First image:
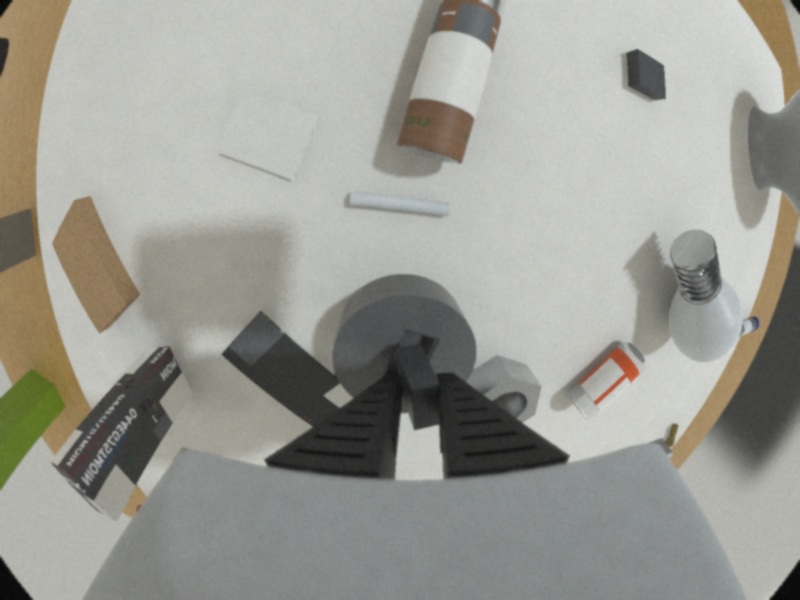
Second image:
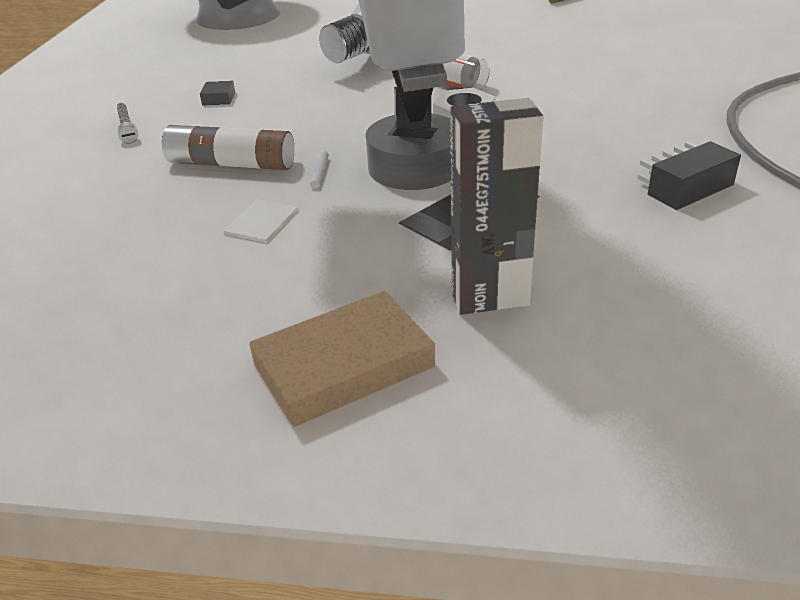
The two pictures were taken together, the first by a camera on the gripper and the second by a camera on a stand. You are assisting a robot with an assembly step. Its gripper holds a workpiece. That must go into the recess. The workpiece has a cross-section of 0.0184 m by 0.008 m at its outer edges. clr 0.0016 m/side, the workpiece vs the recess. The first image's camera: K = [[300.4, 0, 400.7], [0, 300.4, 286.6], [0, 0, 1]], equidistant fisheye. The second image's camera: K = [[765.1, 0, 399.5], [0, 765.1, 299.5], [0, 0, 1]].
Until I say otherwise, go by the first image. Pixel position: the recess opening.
(409, 361)
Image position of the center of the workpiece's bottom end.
(409, 366)
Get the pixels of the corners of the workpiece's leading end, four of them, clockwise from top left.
(395, 347), (420, 342), (421, 383), (400, 388)
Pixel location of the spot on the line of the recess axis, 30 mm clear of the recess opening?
(418, 425)
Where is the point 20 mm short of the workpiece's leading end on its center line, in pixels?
(425, 408)
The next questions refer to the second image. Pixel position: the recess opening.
(412, 131)
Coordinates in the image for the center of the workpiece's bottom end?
(412, 126)
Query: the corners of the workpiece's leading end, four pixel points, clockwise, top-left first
(394, 125), (428, 123), (431, 127), (396, 129)
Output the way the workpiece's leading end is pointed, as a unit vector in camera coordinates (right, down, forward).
[0.01, 0.87, 0.49]
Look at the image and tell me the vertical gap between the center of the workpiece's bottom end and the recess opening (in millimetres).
3 mm
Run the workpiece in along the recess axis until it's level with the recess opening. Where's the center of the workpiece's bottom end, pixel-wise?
(412, 131)
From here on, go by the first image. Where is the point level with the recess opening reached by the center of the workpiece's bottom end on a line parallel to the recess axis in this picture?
(408, 361)
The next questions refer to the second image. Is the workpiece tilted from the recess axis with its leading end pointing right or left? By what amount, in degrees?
left, 2 degrees
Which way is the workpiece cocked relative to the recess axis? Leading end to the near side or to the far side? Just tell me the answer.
near side
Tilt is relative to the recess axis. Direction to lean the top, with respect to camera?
Toward the camera.
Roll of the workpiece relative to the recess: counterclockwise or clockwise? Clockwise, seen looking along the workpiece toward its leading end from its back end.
counterclockwise
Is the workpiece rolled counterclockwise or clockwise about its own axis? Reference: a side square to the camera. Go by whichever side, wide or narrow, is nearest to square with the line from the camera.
counterclockwise
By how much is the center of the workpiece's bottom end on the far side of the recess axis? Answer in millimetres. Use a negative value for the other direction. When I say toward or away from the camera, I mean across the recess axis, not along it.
0
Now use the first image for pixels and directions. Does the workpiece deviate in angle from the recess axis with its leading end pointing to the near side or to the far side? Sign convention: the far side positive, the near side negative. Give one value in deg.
-4
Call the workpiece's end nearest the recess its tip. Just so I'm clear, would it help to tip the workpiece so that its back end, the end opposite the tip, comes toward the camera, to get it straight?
Yes
